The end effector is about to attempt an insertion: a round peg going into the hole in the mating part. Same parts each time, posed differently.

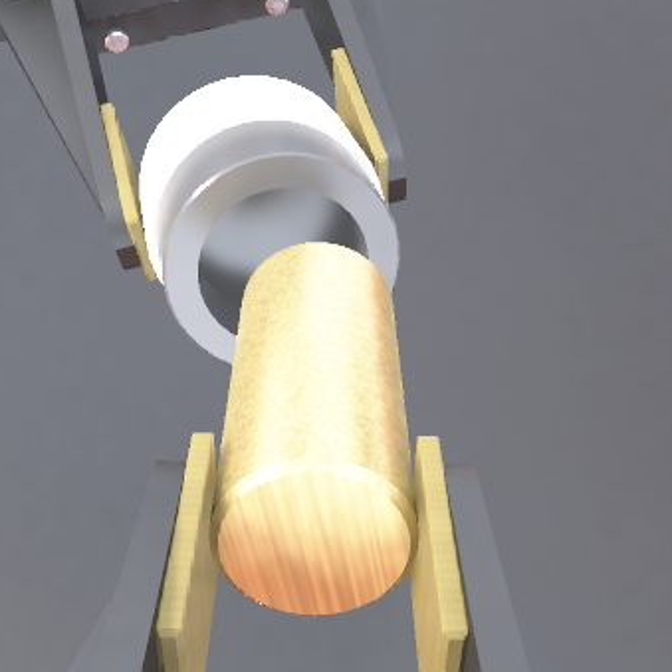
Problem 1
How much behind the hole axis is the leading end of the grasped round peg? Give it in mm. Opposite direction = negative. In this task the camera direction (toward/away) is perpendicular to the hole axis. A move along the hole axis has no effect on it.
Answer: -0.4
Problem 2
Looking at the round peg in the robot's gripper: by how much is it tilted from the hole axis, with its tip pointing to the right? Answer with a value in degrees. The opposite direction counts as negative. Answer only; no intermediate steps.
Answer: 11
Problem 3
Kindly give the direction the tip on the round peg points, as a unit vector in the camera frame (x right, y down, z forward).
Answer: [-0.02, -0.59, 0.81]

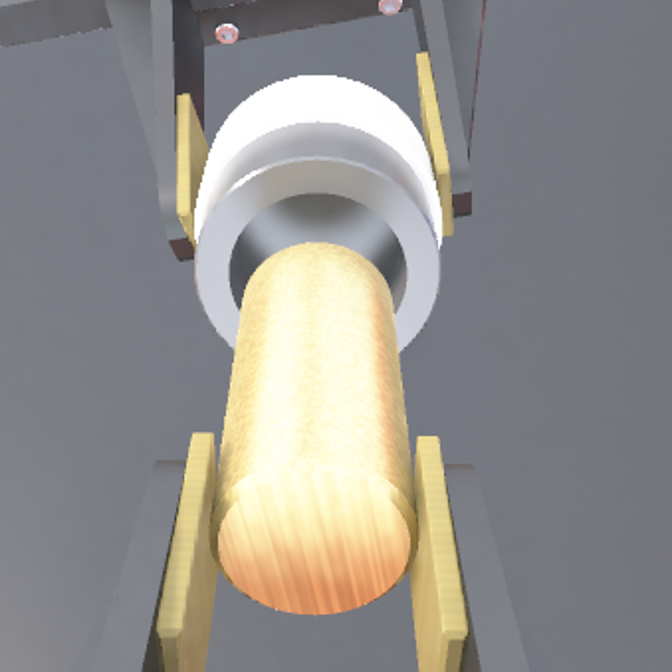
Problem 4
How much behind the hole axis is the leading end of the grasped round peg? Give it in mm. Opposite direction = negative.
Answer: 0.0
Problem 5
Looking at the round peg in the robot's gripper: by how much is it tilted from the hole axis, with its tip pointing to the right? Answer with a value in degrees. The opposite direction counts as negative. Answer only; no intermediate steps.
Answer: 0
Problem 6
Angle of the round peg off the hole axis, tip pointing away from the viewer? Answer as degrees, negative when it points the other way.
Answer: 0
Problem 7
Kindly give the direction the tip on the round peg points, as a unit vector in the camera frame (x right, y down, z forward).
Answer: [-0.02, -0.59, 0.81]

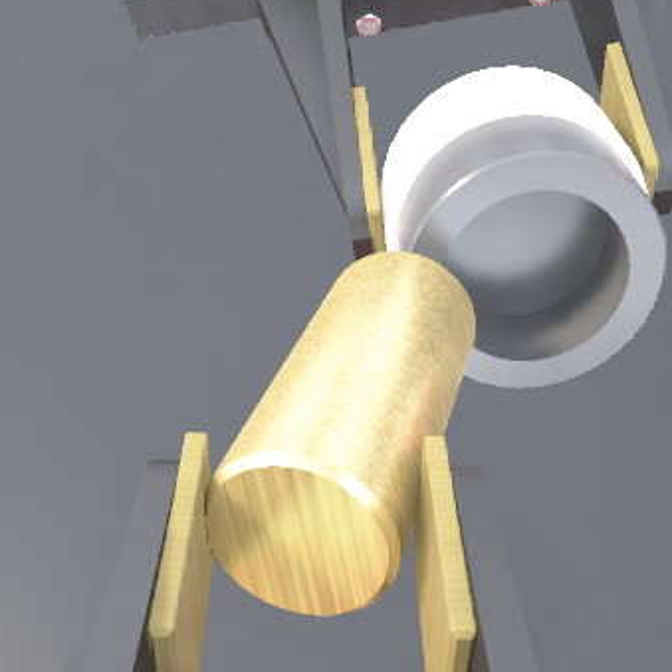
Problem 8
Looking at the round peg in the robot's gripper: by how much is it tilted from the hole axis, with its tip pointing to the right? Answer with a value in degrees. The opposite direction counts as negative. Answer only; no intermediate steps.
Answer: 15
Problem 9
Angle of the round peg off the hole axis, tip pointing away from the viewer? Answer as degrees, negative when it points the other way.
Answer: 6
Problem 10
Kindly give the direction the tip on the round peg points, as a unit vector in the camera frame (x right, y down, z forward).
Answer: [0.26, -0.55, 0.79]

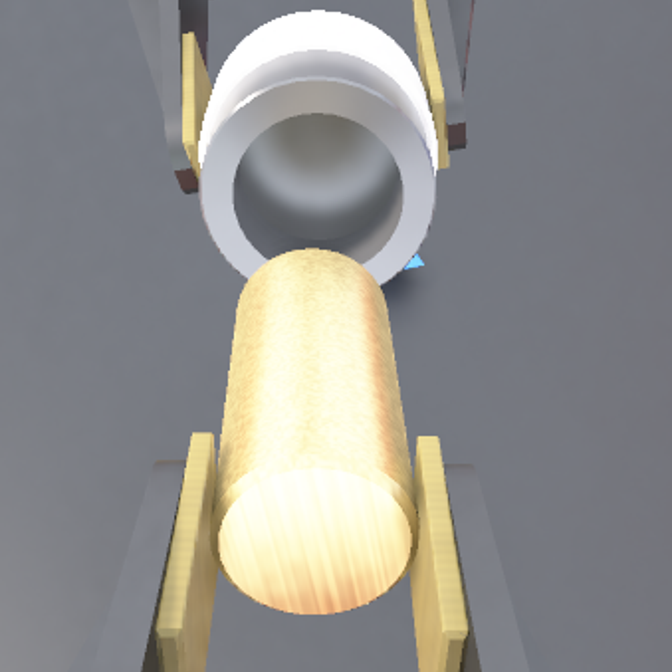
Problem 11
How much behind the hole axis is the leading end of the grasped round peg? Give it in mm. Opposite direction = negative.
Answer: 7.8
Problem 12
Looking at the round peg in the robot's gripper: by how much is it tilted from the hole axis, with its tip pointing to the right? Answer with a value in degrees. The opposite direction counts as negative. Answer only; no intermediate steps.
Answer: -1
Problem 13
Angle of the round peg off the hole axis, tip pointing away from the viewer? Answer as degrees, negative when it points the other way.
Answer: 2
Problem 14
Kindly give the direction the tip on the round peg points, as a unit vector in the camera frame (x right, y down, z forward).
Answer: [-0.04, -0.57, 0.82]

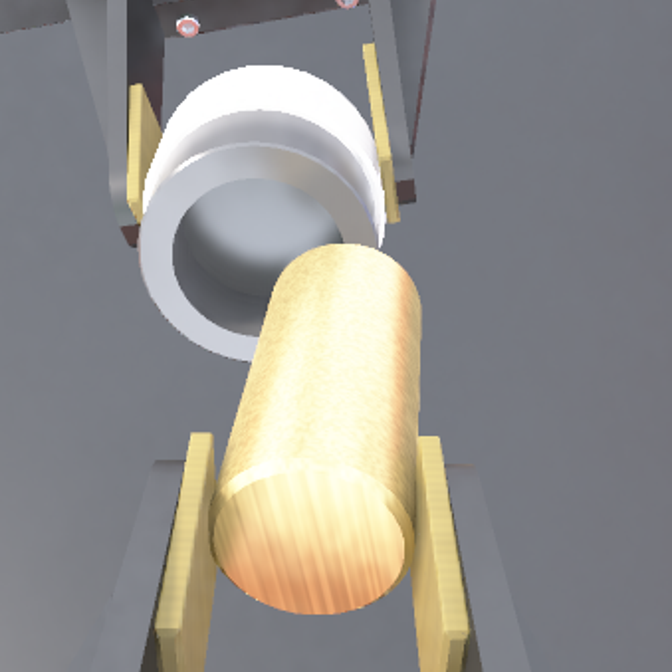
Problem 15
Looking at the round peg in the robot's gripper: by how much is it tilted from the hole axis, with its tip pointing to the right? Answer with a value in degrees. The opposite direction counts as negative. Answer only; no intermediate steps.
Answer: 5
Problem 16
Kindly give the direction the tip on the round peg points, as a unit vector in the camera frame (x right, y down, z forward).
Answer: [0.07, -0.59, 0.81]

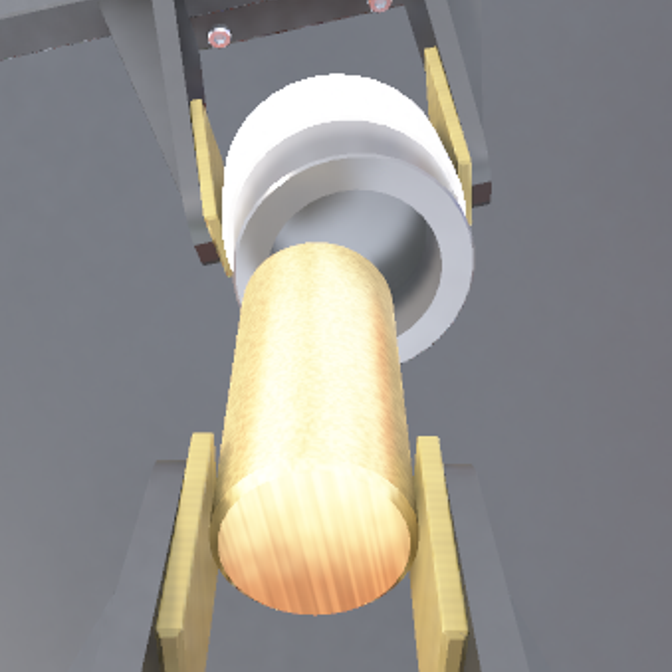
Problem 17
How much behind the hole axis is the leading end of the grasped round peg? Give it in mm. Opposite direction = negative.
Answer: -1.5
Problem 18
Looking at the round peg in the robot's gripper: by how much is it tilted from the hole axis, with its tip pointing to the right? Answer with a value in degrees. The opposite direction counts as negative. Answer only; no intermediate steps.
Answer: 4
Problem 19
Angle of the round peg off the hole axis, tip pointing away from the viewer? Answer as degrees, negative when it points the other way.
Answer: 1
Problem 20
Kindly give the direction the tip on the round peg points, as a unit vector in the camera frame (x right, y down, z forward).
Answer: [-0.02, -0.59, 0.81]

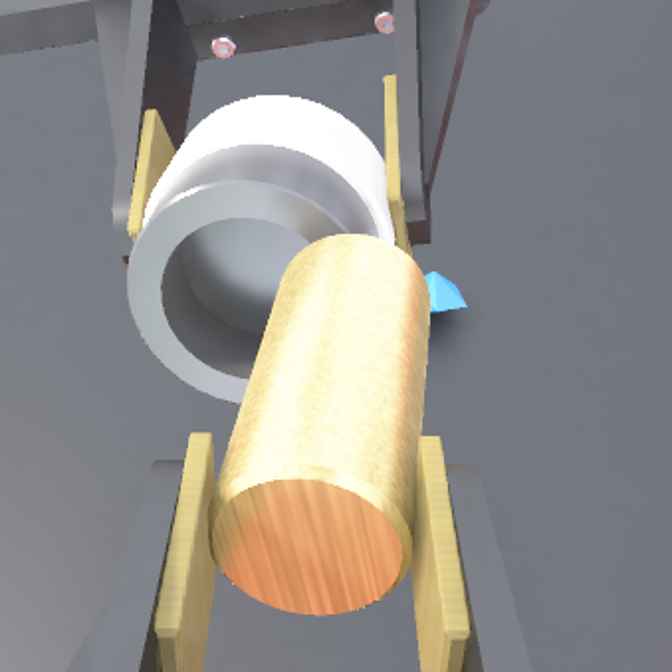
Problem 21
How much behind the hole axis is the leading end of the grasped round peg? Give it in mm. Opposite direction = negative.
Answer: -6.6
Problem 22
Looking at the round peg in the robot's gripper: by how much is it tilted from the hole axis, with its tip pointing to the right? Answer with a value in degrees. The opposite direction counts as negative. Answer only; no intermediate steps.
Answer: 1
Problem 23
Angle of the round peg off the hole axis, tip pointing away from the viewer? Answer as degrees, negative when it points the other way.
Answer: -3
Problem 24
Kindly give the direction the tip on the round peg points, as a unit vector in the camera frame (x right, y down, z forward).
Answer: [0.11, -0.62, 0.78]
